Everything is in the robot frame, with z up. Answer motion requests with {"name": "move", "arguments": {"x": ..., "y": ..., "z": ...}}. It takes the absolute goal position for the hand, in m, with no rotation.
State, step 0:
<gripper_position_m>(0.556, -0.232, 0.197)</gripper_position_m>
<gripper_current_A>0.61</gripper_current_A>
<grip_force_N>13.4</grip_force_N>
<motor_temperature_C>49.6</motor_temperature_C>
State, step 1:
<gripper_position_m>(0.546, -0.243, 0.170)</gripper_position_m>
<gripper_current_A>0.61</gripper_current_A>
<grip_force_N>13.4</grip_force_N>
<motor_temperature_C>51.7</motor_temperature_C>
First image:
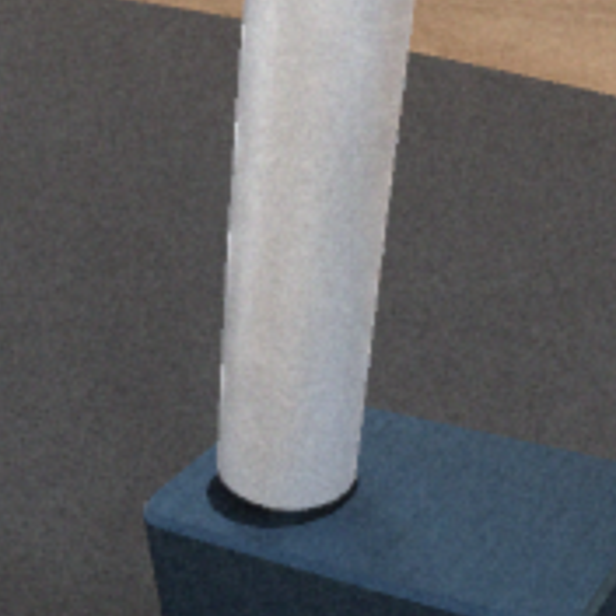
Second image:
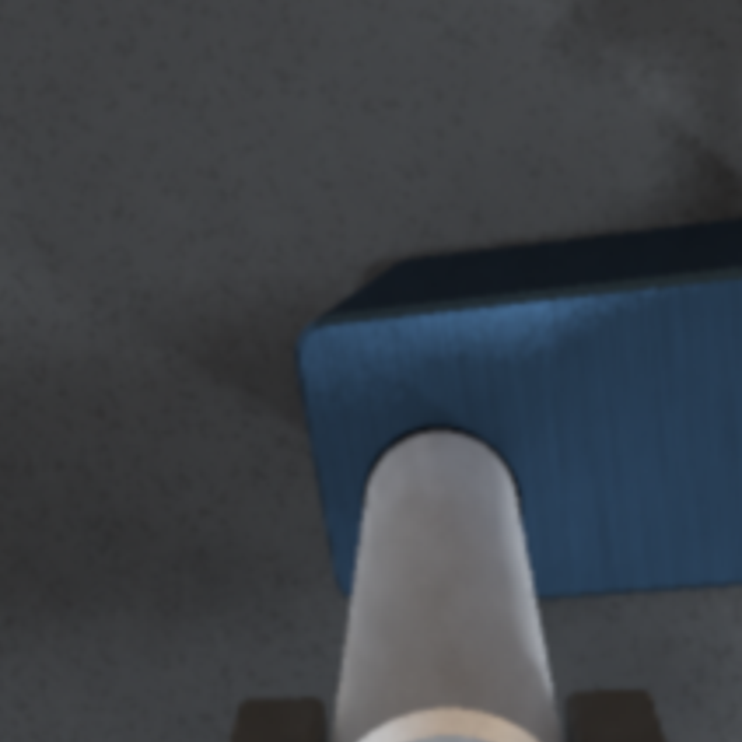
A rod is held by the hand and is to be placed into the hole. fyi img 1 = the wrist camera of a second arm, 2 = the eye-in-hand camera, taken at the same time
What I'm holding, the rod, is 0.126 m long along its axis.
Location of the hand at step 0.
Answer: (0.556, -0.232, 0.197)
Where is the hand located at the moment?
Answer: (0.546, -0.243, 0.170)
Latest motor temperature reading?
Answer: 51.7 C
